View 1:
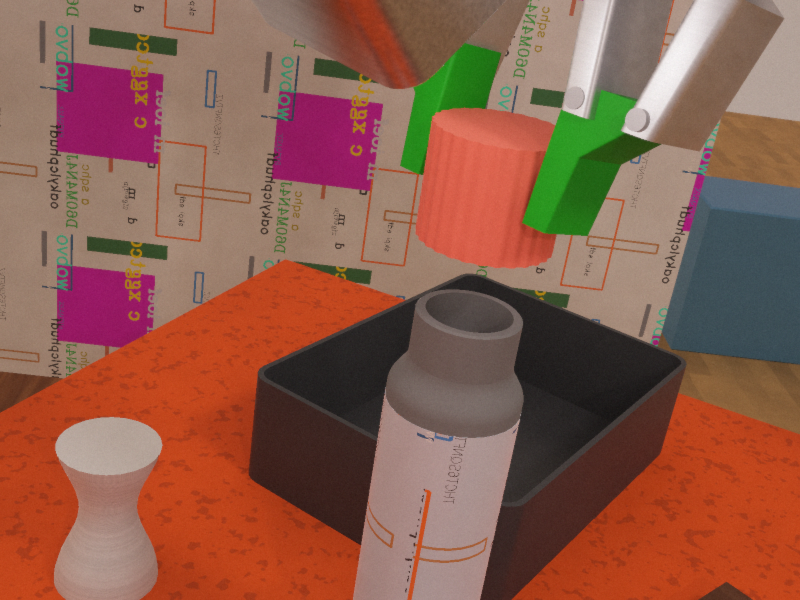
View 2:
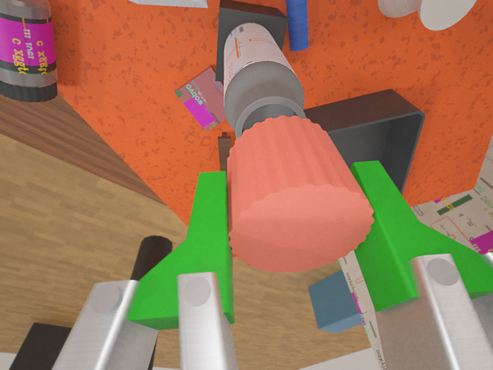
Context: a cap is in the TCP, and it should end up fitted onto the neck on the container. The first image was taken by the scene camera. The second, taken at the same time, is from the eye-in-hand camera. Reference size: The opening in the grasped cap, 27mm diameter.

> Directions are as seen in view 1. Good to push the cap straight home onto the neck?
Yes. It's lined up and straight, so guide it straight on.
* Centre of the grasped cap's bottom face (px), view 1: [483, 239]
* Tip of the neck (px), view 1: [469, 312]
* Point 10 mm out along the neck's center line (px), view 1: [476, 274]
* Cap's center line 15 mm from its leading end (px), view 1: [495, 178]
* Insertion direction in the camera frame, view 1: [-0.14, 0.89, 0.42]
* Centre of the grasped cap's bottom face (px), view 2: [279, 164]
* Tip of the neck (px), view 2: [271, 132]
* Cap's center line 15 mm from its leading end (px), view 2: [289, 199]
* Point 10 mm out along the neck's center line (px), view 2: [275, 147]
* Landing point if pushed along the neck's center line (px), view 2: [271, 132]
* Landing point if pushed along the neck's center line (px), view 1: [470, 311]
